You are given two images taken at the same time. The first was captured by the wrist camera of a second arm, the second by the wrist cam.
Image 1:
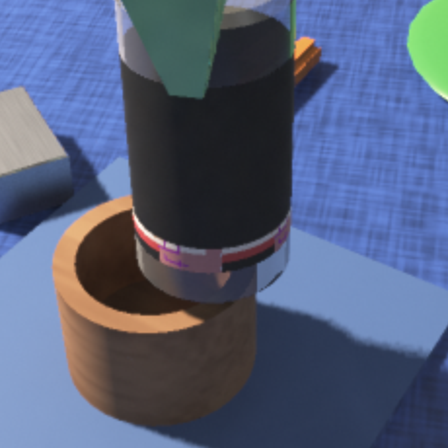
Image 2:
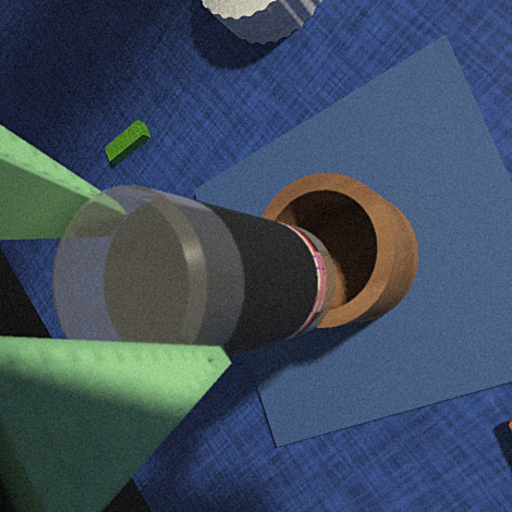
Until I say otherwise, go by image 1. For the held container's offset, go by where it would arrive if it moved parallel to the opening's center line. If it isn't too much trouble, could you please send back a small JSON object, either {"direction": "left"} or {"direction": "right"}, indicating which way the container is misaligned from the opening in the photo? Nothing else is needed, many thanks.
{"direction": "right"}
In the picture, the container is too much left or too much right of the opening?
Too much right
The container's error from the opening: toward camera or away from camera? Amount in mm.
Toward camera, 4 mm.
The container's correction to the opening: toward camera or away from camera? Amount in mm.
Away from camera, 4 mm.
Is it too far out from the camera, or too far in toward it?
Too far in toward the camera, 4 mm.
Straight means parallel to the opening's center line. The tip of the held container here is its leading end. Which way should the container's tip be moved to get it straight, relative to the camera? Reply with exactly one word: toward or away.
away
